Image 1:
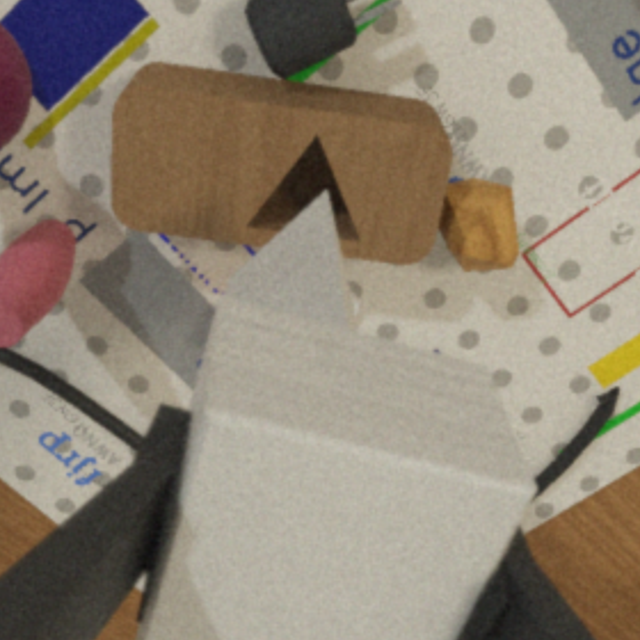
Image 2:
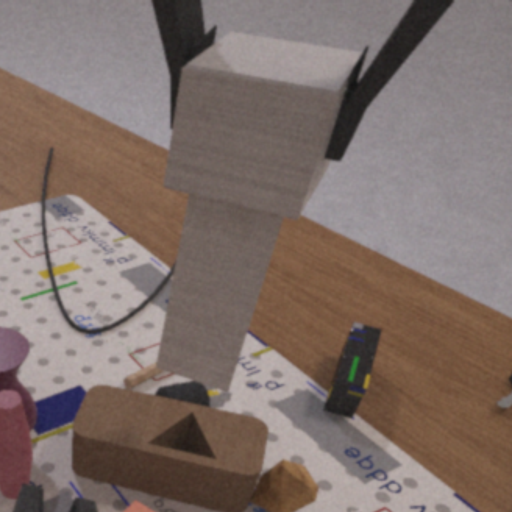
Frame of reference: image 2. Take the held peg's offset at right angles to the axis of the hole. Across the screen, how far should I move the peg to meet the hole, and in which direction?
1 mm to the right

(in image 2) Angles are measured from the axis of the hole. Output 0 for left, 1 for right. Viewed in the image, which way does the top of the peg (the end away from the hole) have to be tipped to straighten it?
0

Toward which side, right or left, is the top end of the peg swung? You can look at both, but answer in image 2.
right

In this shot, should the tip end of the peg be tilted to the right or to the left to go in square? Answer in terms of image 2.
It should be tilted to the right.

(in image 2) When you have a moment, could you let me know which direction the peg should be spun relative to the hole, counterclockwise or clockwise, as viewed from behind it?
Counterclockwise
